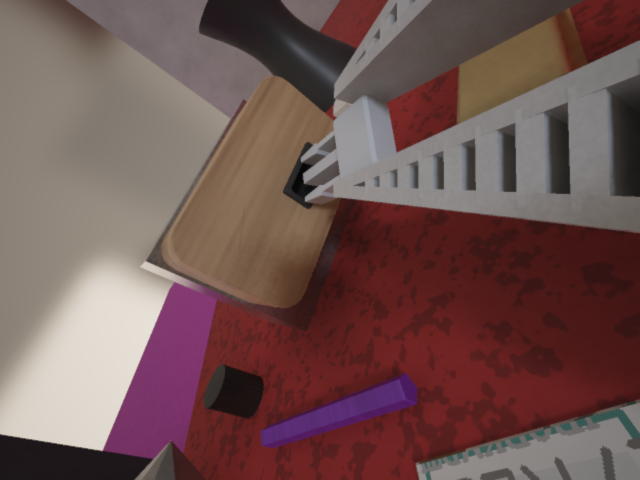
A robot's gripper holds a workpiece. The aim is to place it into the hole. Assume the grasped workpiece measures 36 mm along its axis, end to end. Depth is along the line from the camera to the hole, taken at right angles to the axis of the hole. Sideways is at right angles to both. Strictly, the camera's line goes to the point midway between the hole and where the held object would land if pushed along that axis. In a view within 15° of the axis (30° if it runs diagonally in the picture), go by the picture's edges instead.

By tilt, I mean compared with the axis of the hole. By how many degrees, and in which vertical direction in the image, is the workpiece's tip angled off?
4.3° down
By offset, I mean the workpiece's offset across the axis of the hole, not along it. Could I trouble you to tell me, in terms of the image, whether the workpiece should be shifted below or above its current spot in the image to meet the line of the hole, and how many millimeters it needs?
Above, 2.6 mm
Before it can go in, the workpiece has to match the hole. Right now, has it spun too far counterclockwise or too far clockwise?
counterclockwise
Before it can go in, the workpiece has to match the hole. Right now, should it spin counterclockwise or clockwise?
clockwise
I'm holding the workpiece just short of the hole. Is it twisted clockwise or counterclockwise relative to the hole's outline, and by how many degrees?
Counterclockwise, 26.3 degrees.
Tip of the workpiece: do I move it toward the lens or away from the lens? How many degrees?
Away from the lens, 7.3°
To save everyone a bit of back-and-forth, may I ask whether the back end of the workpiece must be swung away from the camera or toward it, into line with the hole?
Toward
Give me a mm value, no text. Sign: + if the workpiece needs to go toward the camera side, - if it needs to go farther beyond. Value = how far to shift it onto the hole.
-1.8
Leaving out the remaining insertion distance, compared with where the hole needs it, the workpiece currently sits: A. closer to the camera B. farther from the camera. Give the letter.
A
